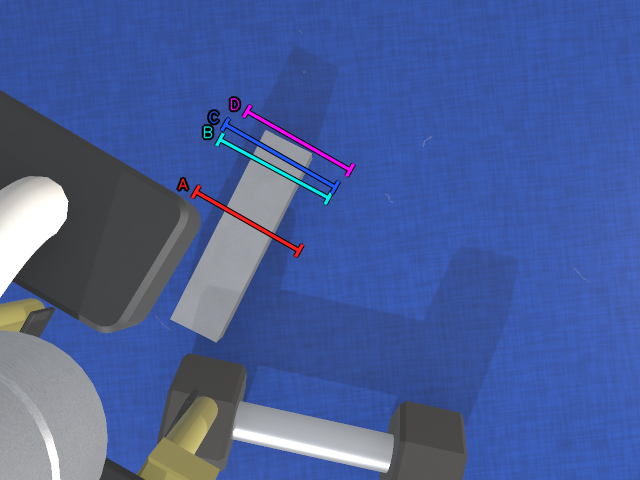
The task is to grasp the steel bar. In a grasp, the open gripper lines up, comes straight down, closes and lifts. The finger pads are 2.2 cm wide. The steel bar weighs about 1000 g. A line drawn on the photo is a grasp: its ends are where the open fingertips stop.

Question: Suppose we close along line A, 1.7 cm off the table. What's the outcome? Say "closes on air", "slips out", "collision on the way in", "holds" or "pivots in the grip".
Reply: holds

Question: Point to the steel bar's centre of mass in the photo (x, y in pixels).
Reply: [243, 236]
